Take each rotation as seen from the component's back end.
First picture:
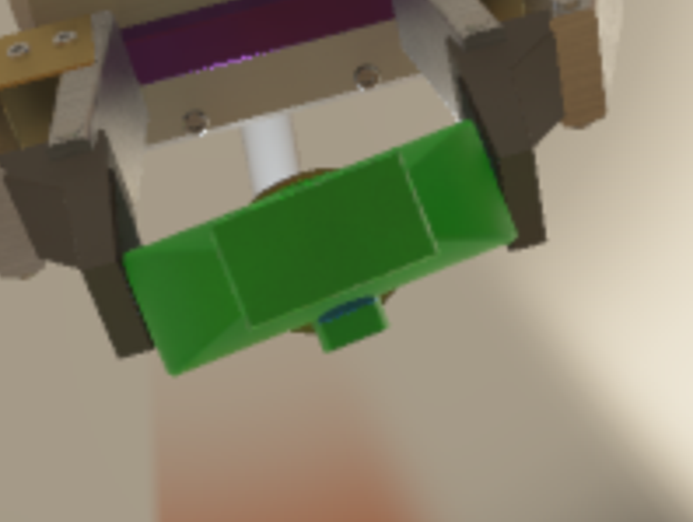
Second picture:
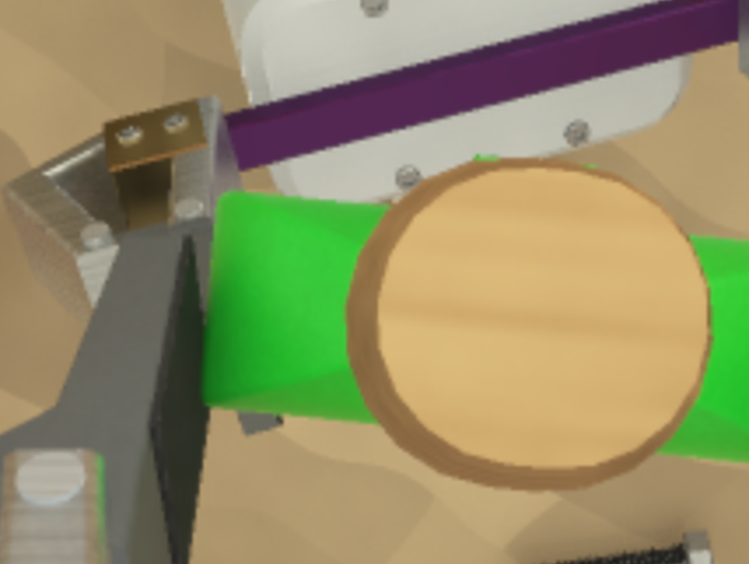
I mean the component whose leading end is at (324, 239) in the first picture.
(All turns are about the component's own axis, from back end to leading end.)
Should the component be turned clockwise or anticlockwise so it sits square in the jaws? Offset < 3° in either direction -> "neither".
anticlockwise
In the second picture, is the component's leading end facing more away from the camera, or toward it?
away
